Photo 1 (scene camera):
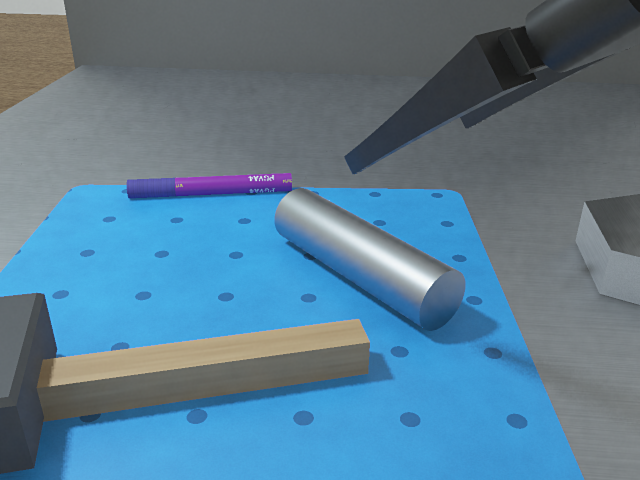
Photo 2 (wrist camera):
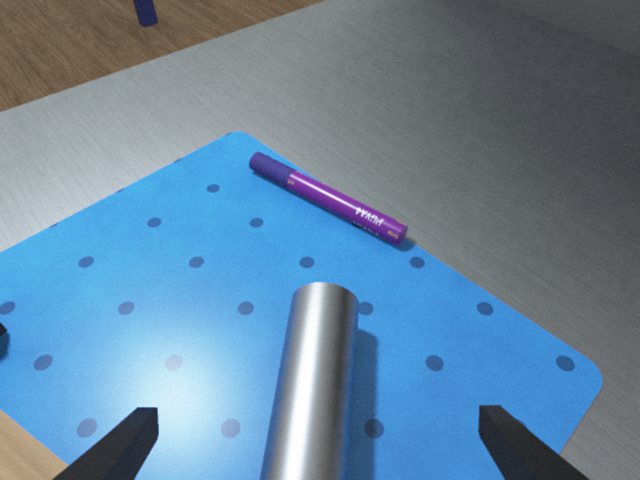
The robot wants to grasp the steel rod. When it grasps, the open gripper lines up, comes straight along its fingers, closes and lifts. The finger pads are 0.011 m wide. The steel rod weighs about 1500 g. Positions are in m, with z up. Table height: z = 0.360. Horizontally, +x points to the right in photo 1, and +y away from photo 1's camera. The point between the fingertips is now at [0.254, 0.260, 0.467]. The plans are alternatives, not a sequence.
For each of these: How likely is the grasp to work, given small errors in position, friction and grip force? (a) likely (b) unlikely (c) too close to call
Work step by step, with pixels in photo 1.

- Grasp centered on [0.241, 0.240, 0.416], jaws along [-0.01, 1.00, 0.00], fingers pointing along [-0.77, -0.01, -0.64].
Open fingertips: [380, 197] and [398, 279]
Their height above the table: 0.056 m
Way in: clear.
Between the pads: nothing. They close 0.015 m to the side of it.
Answer: b

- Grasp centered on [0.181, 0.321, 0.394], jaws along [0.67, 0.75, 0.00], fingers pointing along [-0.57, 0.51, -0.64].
Open fingertips: [240, 230] and [338, 185]
Their height above the table: 0.034 m
Way in: clear.
The fingers overlap it by 0.016 m from their tips.
They meet a corner or a slope.
That's too steep for friction to hold.
Answer: b
